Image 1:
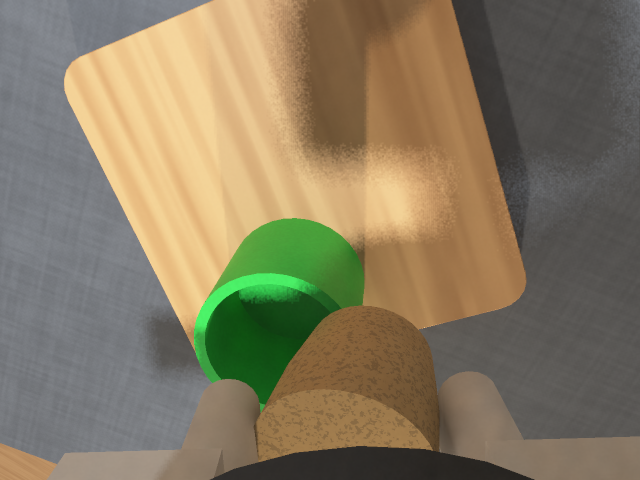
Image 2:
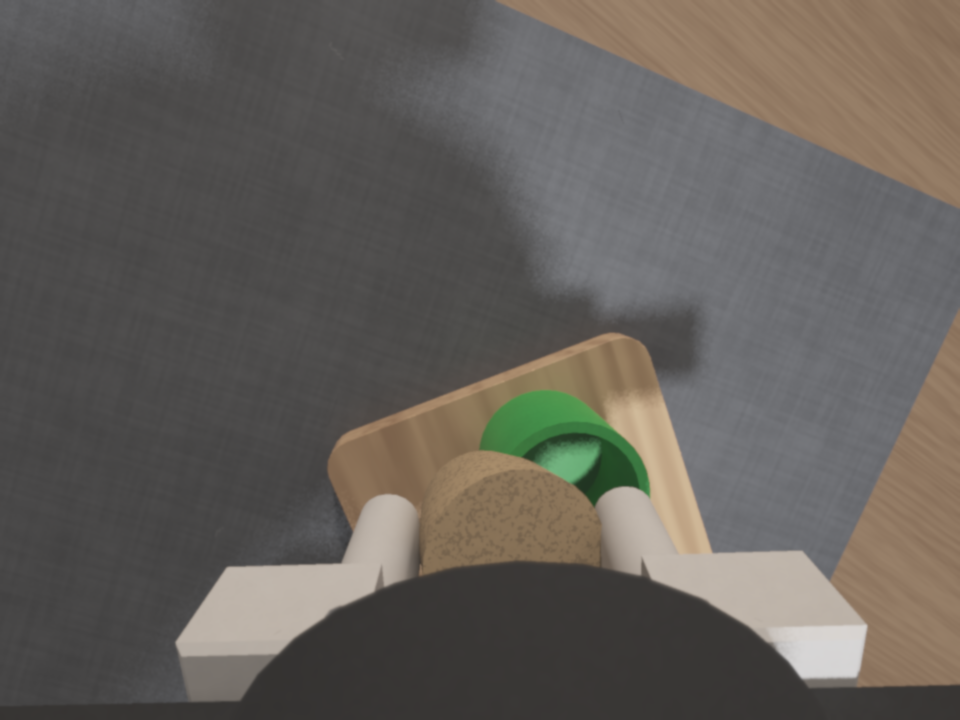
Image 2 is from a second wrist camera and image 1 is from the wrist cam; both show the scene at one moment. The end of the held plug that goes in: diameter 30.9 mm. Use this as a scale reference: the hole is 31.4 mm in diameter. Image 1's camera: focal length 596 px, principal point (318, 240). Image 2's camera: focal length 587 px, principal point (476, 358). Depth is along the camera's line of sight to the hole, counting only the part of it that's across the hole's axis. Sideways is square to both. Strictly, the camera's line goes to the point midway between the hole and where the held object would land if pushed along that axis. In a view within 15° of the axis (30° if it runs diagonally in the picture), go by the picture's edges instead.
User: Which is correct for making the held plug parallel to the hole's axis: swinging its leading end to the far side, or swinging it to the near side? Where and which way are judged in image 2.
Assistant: Near side
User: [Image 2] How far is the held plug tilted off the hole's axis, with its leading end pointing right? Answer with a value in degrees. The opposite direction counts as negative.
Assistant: -9
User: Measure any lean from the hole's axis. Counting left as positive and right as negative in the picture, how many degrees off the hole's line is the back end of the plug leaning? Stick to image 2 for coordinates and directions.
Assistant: -9°
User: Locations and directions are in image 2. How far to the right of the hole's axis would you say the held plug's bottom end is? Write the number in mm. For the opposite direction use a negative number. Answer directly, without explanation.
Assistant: -19.6
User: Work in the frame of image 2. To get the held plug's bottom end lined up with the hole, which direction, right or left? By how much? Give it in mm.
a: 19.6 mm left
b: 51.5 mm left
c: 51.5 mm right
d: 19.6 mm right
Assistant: d
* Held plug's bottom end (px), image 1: (369, 357)
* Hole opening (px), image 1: (274, 348)
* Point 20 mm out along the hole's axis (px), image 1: (254, 406)
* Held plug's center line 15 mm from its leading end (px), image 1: (357, 406)
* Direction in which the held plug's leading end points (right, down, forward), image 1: [0.24, -0.46, 0.86]
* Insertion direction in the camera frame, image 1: [0.12, -0.38, 0.92]
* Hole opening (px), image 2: (572, 499)
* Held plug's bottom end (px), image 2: (480, 509)
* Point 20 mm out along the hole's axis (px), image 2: (598, 540)
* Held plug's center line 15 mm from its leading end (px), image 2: (497, 533)
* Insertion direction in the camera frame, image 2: [-0.09, -0.16, 0.98]
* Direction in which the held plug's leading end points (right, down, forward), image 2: [-0.21, -0.07, 0.98]
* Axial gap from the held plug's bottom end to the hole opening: 2.1 mm
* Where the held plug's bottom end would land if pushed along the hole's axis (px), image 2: (480, 505)
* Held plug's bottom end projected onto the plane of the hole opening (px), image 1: (370, 351)
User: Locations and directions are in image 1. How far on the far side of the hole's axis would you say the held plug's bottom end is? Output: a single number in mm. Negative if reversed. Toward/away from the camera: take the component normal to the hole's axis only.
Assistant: -4.2
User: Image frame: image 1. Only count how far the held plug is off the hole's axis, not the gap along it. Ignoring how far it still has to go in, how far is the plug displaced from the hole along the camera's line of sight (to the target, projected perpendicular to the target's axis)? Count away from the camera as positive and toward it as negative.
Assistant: -4.2 mm
